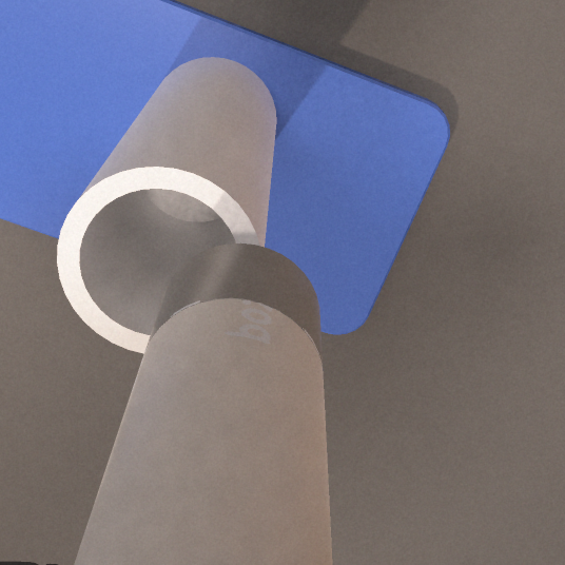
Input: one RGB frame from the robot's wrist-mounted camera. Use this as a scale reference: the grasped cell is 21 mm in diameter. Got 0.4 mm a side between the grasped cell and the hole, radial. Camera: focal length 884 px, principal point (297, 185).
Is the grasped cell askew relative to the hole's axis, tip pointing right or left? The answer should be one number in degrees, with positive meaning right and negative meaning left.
0.0
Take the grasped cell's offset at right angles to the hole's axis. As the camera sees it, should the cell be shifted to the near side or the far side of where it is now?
the near side
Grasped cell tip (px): (240, 315)
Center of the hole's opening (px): (159, 264)
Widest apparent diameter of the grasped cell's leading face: 158 px
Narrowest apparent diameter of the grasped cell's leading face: 142 px
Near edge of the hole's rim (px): (176, 191)
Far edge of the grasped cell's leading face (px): (222, 382)
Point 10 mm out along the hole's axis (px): (147, 296)
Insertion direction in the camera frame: [0.00, -0.32, 0.95]
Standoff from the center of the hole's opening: 5.2 mm
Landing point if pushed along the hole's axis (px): (243, 298)
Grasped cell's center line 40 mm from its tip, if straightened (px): (212, 520)
